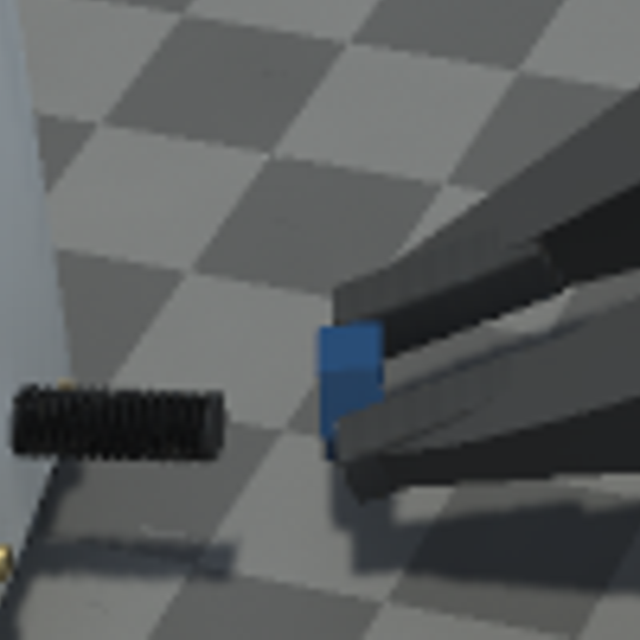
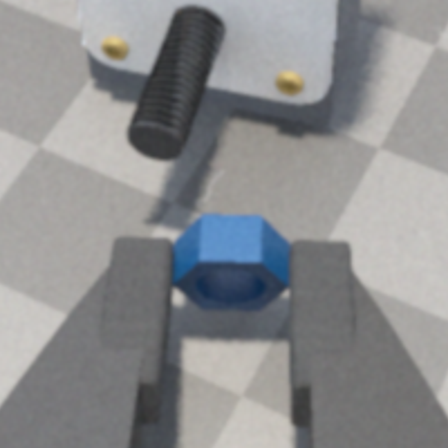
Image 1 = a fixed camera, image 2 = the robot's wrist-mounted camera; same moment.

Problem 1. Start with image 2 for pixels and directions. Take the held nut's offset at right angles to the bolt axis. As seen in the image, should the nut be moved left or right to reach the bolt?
Left
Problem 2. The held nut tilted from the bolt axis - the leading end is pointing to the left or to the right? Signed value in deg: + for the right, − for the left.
-13
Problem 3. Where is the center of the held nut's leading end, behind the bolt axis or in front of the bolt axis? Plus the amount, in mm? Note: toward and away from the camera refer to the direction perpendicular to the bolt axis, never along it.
behind, 3 mm
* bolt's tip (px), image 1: (217, 427)
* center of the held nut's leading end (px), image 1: (320, 394)
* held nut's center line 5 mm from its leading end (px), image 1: (366, 390)
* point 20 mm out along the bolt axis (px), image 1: (400, 433)
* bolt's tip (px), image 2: (153, 143)
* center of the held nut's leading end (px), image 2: (232, 239)
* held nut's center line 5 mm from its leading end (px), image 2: (231, 274)
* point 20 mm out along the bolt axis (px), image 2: (105, 271)
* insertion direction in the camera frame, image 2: [0.26, -0.78, 0.56]
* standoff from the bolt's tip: 8 mm
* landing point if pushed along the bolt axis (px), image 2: (247, 190)
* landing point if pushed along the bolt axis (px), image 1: (249, 392)
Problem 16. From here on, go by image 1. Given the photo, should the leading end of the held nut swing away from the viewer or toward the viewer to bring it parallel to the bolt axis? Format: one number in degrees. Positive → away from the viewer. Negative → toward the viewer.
12
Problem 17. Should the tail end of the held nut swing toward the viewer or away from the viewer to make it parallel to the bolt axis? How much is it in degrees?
toward, 12 deg
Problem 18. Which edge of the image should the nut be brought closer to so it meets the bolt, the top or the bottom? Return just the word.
bottom
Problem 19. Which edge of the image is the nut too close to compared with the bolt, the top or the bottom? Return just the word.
top
